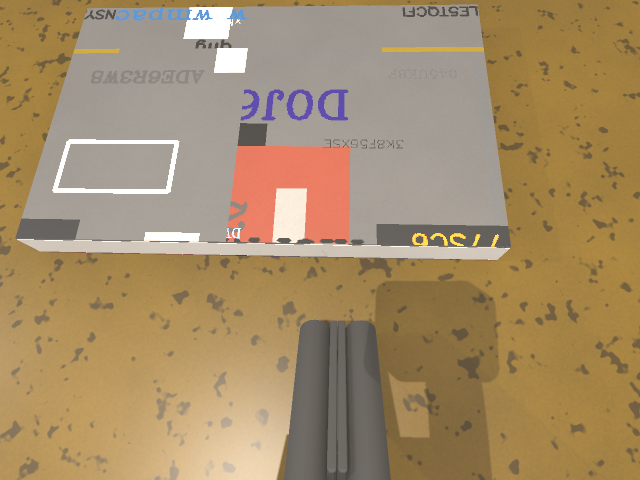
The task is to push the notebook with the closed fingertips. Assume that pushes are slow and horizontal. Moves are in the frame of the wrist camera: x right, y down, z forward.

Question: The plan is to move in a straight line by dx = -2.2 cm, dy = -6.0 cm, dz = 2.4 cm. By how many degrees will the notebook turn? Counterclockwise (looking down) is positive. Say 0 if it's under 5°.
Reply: 0

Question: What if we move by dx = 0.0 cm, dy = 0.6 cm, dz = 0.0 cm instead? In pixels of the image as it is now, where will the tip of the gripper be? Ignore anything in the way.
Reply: (337, 363)
